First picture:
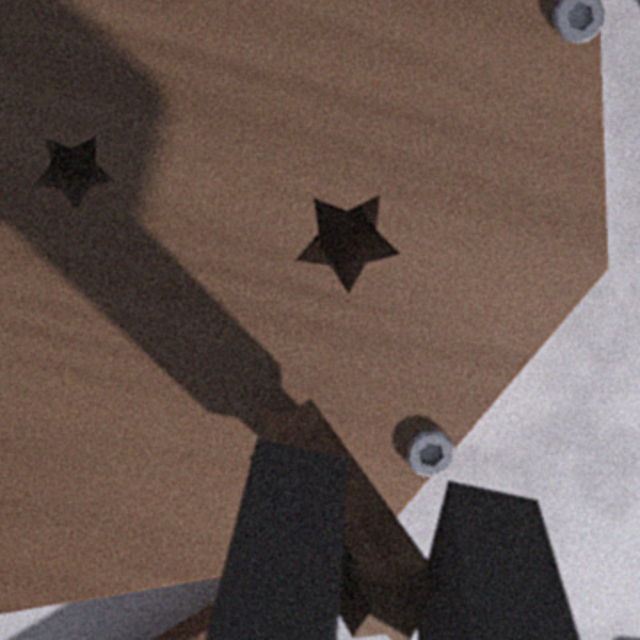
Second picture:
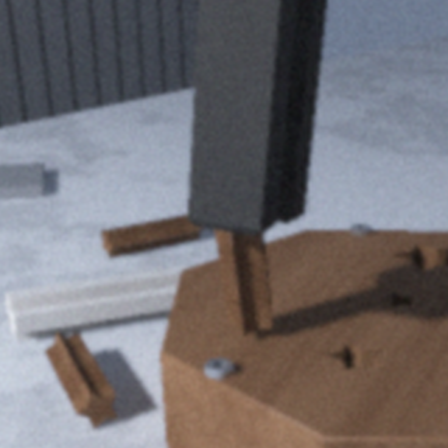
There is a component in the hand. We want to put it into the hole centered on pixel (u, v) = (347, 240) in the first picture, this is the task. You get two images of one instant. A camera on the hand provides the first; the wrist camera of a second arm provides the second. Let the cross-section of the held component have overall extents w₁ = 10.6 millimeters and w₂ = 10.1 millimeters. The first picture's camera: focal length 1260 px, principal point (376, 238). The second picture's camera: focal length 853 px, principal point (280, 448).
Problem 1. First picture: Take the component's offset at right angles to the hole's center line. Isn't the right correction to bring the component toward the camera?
Yes

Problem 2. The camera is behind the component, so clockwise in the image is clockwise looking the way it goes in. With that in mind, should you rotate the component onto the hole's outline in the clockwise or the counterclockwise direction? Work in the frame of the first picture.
Rotate it in the clockwise direction.

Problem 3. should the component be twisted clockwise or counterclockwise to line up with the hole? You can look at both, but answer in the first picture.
clockwise

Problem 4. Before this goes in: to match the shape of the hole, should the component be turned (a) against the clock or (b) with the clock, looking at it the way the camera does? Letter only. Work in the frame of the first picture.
b

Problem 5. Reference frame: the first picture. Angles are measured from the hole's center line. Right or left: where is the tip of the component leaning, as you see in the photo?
left

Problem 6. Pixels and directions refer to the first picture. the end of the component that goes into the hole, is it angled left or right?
left

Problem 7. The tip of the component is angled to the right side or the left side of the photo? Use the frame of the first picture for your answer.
It is angled to the left side.

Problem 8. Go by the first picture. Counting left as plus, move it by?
-15.4 mm

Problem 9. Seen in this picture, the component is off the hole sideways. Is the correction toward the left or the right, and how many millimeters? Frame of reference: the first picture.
Toward the right, 15.4 mm

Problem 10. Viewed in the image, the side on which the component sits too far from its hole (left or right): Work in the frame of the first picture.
Left

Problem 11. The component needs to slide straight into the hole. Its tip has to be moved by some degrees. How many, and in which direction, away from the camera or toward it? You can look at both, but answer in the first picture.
8 degrees, away from the camera.
